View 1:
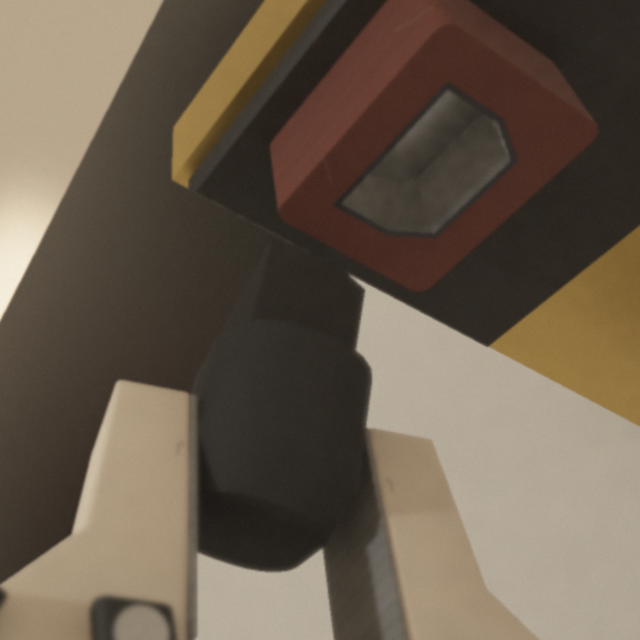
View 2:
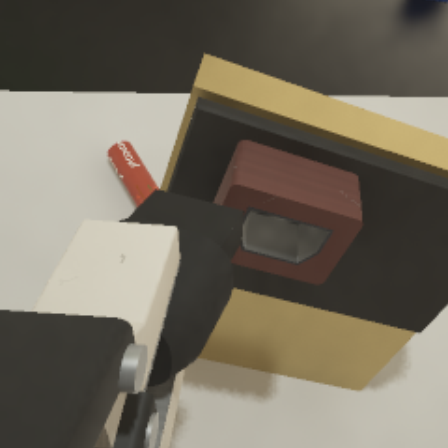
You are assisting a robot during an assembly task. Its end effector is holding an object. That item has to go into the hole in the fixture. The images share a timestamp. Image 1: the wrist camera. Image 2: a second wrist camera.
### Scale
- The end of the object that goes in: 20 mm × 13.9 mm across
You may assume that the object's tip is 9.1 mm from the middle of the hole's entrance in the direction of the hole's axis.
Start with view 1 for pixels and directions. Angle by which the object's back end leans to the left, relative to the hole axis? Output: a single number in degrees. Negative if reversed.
17
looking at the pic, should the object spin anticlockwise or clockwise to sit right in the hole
clockwise
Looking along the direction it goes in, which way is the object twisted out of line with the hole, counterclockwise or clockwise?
It's twisted 17° counterclockwise out of line.
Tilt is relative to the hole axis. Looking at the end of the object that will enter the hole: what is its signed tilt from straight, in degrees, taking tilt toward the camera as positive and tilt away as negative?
6°
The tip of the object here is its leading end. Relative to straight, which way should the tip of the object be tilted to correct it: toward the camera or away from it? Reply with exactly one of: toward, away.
away
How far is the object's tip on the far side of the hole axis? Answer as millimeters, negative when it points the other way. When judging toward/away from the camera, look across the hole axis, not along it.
7.5
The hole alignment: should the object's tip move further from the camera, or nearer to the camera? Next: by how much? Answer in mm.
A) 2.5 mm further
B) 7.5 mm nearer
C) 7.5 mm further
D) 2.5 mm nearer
B
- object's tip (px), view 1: [296, 298]
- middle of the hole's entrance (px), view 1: [432, 174]
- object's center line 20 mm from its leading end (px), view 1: [268, 428]
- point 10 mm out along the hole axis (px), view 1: [450, 220]
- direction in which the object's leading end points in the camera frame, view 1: [0.24, -0.77, 0.59]
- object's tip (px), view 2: [199, 225]
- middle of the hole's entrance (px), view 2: [280, 238]
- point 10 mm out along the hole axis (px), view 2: [278, 272]
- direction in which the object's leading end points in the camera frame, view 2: [0.23, -0.42, 0.88]
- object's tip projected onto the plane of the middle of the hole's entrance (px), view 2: [206, 195]
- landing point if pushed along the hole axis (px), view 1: [290, 255]
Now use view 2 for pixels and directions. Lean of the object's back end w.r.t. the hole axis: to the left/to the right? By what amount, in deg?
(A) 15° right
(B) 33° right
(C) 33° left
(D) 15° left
D
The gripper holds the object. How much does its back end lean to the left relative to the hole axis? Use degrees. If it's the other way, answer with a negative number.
15
